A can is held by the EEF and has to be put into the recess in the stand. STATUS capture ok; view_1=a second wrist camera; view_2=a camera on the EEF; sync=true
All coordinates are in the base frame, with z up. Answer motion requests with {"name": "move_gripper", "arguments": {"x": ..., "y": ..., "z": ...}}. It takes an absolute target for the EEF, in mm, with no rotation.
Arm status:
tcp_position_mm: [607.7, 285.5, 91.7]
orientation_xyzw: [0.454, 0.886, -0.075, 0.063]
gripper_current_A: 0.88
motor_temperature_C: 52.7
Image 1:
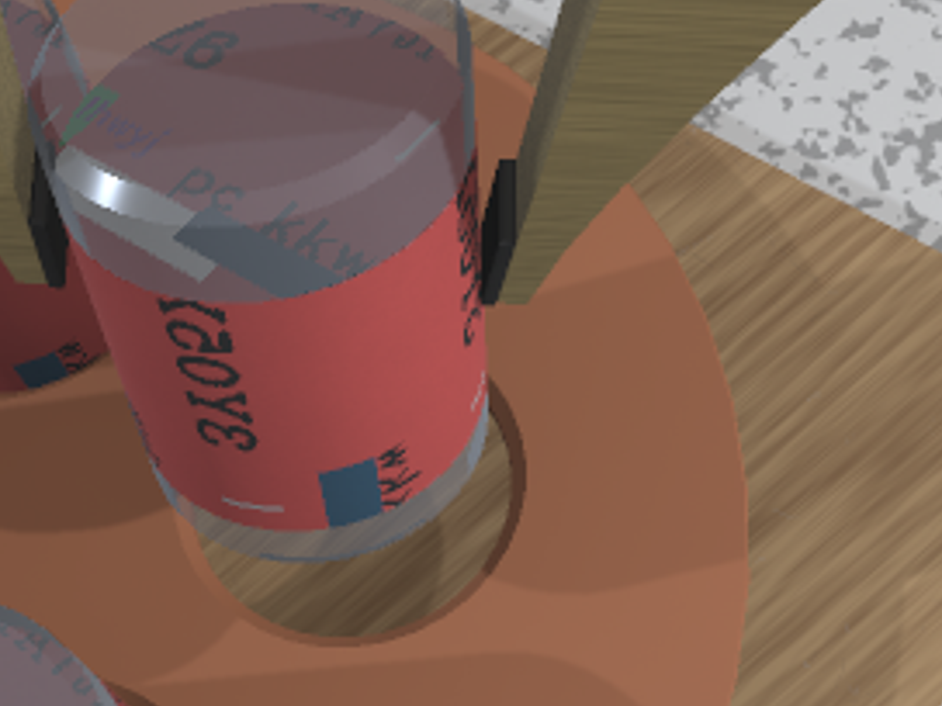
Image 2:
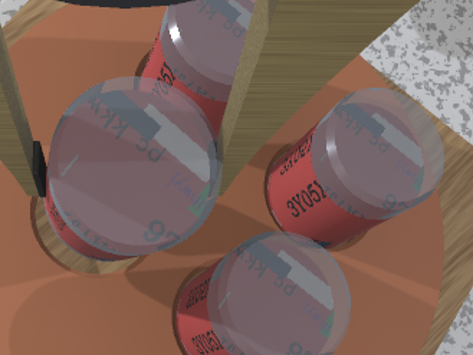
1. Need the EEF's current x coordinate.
607.7
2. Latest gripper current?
0.88 A
